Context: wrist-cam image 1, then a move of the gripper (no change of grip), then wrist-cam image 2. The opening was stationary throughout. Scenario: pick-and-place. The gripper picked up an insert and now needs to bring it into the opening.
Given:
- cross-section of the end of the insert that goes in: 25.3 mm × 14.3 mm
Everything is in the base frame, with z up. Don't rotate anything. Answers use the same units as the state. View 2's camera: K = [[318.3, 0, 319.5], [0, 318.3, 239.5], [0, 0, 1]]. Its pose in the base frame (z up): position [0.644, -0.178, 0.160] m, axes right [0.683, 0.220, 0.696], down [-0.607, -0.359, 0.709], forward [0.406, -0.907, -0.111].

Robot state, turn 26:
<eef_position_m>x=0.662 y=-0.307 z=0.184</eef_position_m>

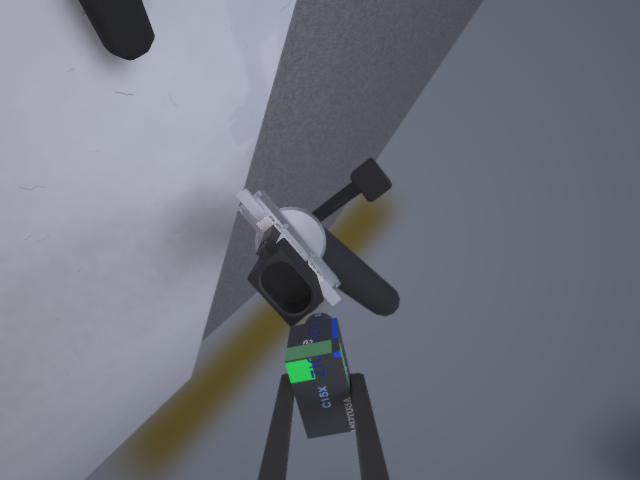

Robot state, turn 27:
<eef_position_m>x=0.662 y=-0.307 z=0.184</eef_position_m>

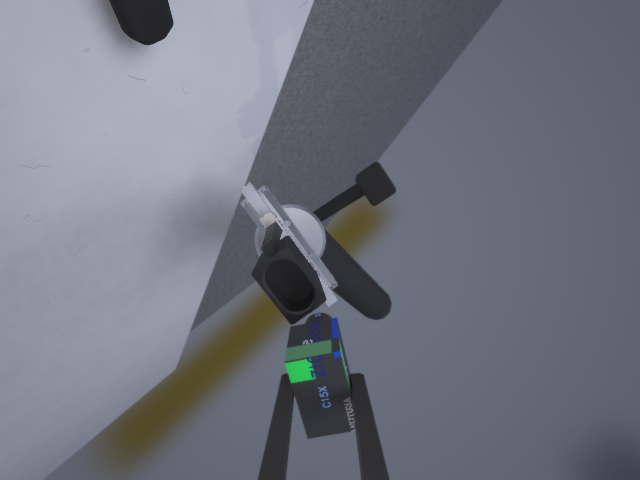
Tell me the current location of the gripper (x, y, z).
x=0.662 y=-0.307 z=0.184
